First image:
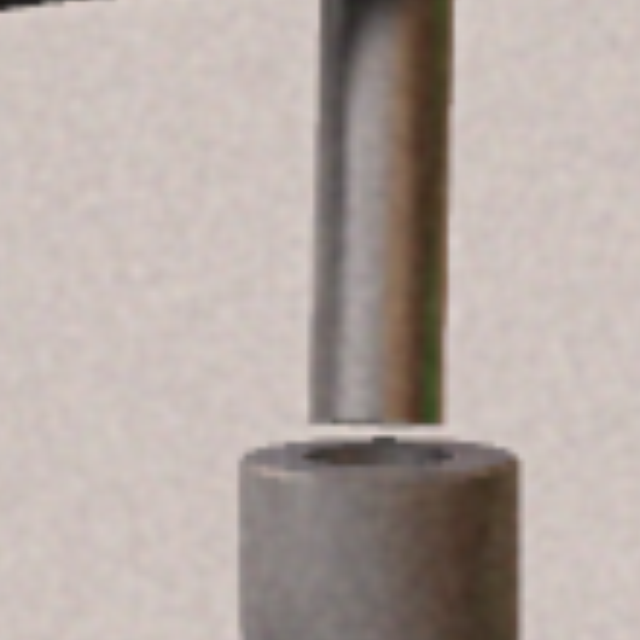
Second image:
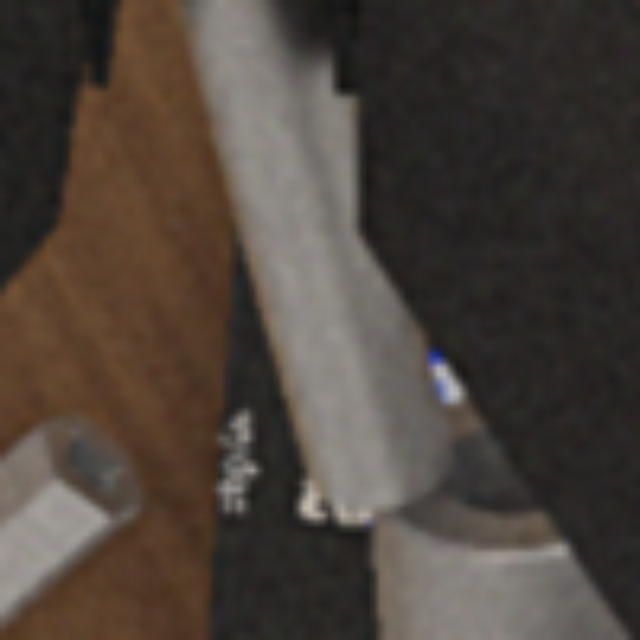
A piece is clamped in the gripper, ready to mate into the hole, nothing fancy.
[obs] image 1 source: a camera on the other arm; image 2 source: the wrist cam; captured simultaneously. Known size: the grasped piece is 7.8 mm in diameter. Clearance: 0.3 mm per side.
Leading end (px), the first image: x=375, y=424
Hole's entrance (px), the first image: x=378, y=455
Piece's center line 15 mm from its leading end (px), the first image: x=382, y=162
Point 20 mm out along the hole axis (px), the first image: x=377, y=87
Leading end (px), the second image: x=383, y=466
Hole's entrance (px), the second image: x=513, y=468
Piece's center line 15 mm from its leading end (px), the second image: x=319, y=235
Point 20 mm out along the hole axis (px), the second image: x=501, y=153
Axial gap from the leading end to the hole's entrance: 0.8 mm
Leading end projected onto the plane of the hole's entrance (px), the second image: x=383, y=478
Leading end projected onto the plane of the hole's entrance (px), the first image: x=375, y=438

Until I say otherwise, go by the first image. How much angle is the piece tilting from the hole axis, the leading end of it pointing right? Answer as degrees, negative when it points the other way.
-2

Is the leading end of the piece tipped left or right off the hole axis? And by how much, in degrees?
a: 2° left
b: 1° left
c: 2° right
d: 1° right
a

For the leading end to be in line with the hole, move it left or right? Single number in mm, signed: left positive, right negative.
-0.2

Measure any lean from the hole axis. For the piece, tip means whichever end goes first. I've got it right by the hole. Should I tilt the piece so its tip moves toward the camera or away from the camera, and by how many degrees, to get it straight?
Tip away from the camera, 9°

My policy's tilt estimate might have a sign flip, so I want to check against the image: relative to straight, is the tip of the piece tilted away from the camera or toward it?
The tip is tilted toward the camera.

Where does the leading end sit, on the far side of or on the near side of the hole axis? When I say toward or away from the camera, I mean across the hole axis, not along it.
Far side

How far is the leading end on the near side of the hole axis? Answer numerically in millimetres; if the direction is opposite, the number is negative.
-7.0

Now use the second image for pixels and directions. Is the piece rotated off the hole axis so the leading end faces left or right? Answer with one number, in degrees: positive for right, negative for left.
9
